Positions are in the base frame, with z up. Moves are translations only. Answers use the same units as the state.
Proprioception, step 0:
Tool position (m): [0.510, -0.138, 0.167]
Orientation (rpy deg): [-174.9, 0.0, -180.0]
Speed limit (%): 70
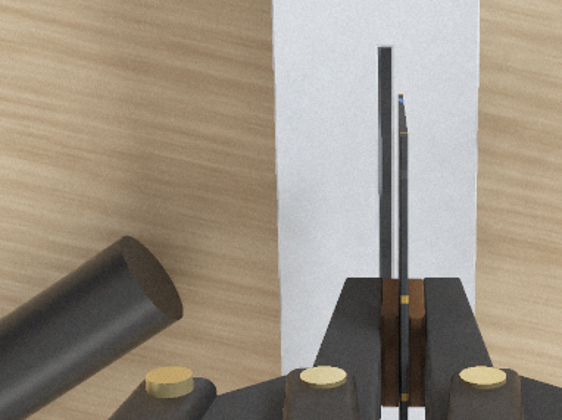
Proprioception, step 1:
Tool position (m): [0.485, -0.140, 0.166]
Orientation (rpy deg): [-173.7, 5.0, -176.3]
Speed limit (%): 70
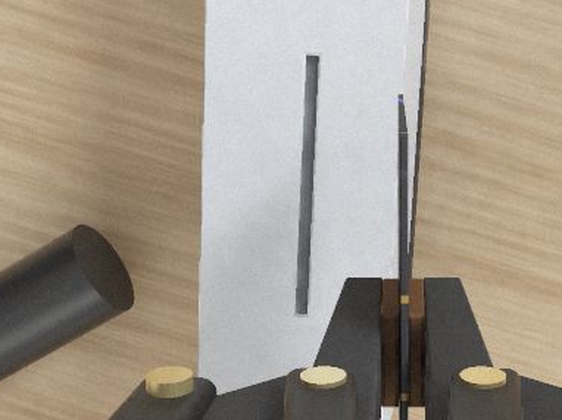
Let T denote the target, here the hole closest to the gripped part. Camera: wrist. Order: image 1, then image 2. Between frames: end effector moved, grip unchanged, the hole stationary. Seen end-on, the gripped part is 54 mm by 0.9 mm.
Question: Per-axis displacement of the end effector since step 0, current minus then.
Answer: [-0.025, -0.002, -0.001]
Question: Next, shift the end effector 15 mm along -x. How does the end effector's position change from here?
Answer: [-0.015, 0.000, 0.000]
